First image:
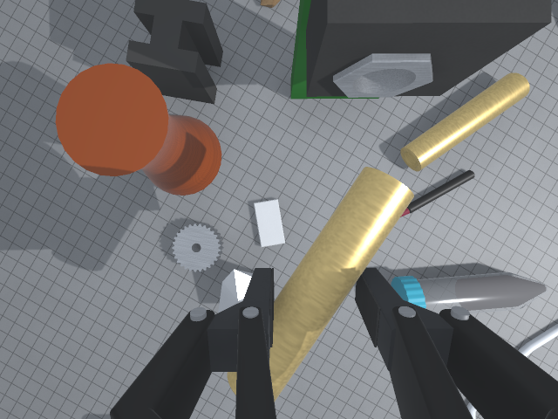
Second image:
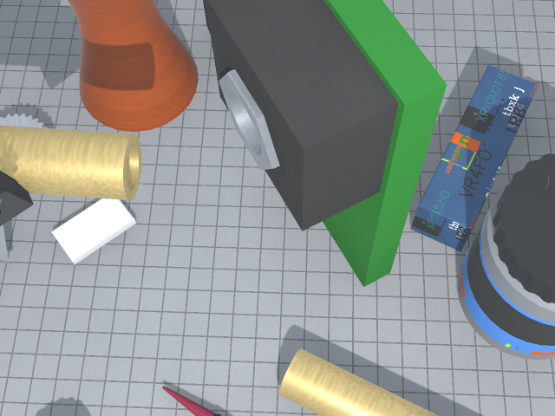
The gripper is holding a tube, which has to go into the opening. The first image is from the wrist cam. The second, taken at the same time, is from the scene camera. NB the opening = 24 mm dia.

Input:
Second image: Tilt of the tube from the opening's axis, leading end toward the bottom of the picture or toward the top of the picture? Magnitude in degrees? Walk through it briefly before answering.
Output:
Leading end at (132, 167)
30 mm back along its center line: (42, 161)
If it were straight, that would be at (46, 207)
The difference has a component of 44.6 px toward the top of the picture
At about 3.15 px/mm, that's 44.6 / 3.15 = 14.2 mm
Its tail end leans asin(14.2 / 30) = 28° that way, so its leading end points toward the bottom of the picture
So: Down, 28 degrees
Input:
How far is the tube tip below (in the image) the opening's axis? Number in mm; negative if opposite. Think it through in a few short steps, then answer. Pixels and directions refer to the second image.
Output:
Leading end at (132, 167), opening at (244, 123)
Gap along the axis ≈ 40.5 mm
Pushed straight in, it lands at (243, 115)
Its miss has a component of 8.2 px toward the top of the picture
Scale that way ≈ 3.0 px/mm
Offset = 8.2 / 3.0 = 2.7 mm
So: -2.7
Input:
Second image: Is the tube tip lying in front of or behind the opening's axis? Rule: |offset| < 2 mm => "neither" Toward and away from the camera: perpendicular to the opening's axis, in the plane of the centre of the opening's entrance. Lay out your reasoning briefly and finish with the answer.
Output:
The second image: leading end at (132, 167), opening at (244, 123)
The first image: leading end at (387, 182), opening at (383, 82)
Let g be the gap along the axis, d the offset away from the second image's camera, and s the offset downward in the second image
s ≈ -2.7 mm
In the second image it looks 38.8 mm out along the axis: 0.98 g + 0.2 d = 38.8
In the first image it looks 1.7 mm across the axis (right is positive): -0.77 d + 0.64 s = 1.7
Solving: g = 40.5 mm, d = -4.5 mm
So: In front
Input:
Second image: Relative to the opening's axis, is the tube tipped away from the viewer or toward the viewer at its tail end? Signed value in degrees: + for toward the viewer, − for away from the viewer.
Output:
-20
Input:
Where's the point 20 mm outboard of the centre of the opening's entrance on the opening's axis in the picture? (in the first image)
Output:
(383, 132)
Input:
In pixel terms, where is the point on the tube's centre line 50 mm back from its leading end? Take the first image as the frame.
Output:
(315, 289)
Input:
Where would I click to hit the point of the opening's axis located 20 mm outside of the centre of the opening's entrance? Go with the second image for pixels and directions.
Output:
(191, 148)
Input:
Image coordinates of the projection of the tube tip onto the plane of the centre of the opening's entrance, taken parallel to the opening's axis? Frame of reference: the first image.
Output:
(387, 76)
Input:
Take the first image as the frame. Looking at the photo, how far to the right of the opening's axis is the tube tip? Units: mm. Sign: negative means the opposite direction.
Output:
1.7
